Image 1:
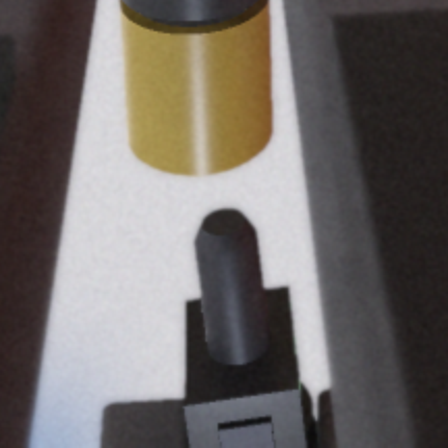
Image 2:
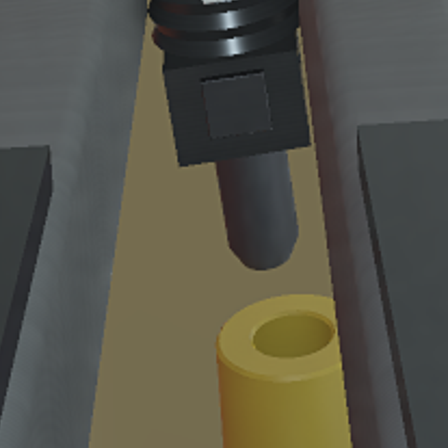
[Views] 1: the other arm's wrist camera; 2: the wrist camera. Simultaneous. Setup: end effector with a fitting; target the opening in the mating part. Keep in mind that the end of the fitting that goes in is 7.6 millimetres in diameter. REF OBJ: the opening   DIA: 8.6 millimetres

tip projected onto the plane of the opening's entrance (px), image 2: [272, 344]

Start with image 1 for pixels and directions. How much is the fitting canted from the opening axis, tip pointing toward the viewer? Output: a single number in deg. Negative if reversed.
-2

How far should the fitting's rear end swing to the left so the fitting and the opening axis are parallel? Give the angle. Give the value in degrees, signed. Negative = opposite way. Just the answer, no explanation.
+5

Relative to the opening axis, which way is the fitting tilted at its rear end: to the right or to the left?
right
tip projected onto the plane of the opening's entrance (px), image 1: [220, 142]
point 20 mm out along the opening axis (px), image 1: [206, 280]
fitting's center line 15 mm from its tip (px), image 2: [246, 129]
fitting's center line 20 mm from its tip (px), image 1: [242, 365]
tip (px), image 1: [223, 220]
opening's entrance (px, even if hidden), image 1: [200, 134]
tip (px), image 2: [266, 256]
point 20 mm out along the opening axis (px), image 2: [281, 165]

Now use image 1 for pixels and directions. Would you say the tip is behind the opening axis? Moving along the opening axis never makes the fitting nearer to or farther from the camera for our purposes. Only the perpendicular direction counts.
no

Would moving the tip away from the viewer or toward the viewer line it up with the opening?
away
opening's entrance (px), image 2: [292, 333]

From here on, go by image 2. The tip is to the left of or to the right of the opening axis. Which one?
left

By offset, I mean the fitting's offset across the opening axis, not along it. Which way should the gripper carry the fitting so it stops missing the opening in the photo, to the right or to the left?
It should carry it to the right.
